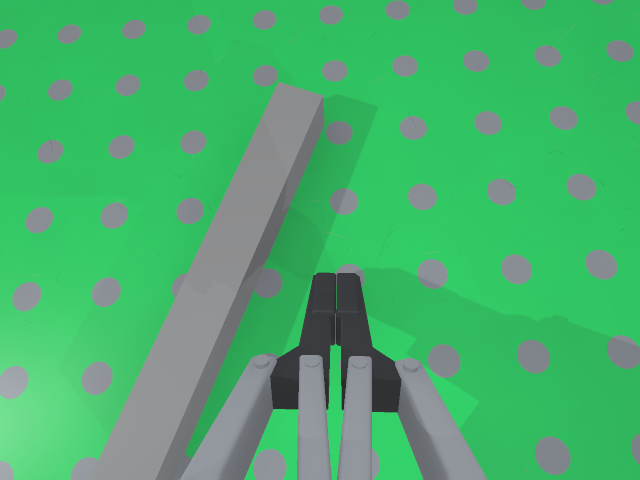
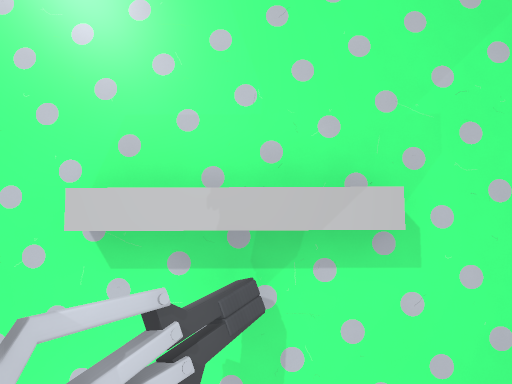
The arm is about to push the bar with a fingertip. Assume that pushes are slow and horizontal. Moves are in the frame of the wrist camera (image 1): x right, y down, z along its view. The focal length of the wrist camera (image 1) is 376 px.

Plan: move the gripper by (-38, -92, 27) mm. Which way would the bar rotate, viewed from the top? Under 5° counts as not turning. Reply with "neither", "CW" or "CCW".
CCW

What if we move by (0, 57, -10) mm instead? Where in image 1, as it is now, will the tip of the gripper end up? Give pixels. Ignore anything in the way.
(337, 430)

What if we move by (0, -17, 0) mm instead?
(336, 250)

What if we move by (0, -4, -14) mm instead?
(337, 282)

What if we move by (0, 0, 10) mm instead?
(335, 285)

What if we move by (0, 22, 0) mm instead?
(336, 339)
